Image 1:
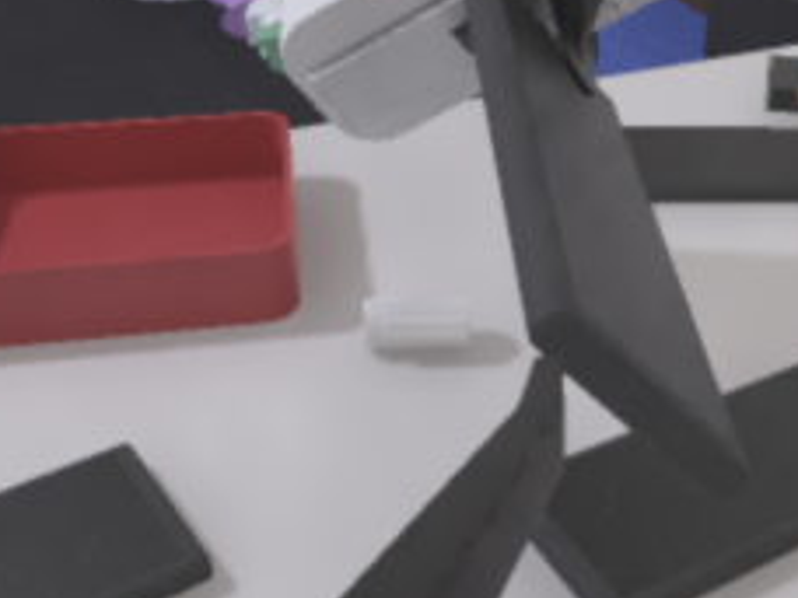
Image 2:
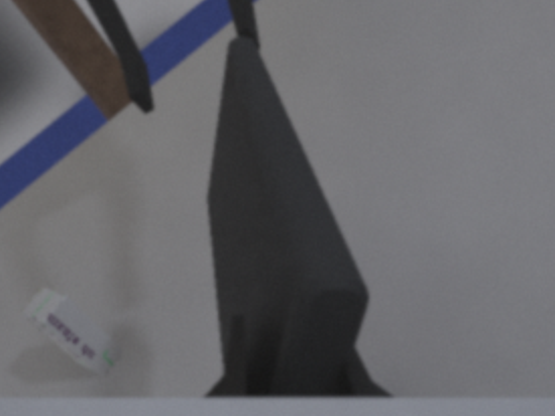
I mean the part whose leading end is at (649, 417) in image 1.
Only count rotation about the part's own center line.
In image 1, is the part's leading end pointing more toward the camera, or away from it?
toward
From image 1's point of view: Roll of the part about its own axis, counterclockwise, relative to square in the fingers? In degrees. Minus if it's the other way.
9
